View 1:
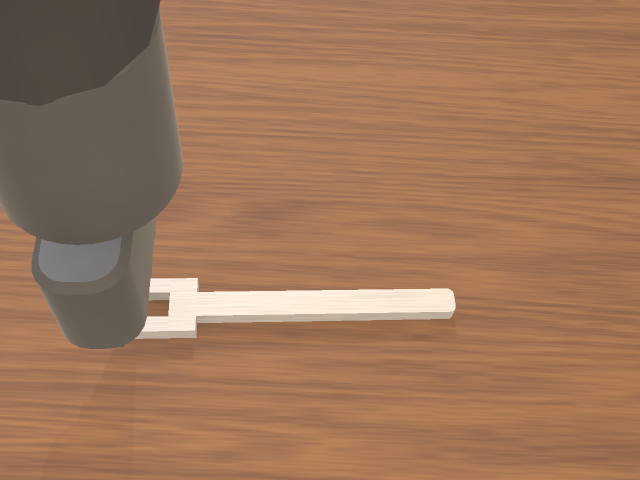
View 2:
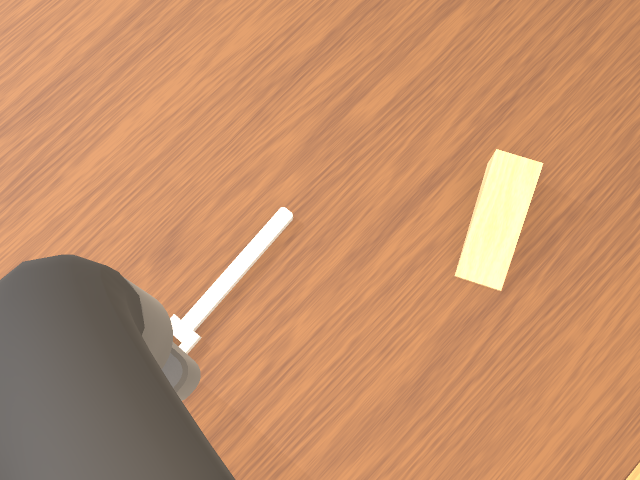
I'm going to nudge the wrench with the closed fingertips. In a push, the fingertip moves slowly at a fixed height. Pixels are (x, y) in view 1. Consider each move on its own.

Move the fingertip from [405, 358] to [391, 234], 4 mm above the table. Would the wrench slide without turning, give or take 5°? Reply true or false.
false

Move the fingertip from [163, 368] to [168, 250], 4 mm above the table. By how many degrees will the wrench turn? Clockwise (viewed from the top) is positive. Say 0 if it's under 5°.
30

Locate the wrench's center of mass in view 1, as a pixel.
[281, 306]

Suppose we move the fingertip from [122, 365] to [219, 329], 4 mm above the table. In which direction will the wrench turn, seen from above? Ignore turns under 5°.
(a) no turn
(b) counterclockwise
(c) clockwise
a

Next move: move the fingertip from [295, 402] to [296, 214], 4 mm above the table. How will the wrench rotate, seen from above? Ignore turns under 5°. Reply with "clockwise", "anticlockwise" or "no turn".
anticlockwise

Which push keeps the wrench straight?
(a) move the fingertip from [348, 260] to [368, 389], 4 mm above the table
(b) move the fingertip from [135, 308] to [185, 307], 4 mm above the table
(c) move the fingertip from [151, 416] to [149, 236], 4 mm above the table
(b)

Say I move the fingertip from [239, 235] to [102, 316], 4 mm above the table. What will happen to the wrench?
It slides, and turns counterclockwise by about 10° (seen from above).

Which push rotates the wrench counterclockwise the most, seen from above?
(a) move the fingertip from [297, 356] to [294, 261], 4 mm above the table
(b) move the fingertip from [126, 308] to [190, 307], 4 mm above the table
(a)

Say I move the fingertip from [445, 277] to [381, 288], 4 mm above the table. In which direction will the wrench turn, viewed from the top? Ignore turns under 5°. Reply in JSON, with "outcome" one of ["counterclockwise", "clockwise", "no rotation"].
{"outcome": "no rotation"}

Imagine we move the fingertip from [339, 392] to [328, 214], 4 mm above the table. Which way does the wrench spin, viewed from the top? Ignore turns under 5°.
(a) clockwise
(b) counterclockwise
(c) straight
b

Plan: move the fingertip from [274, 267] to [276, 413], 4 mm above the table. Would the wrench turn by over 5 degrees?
Yes
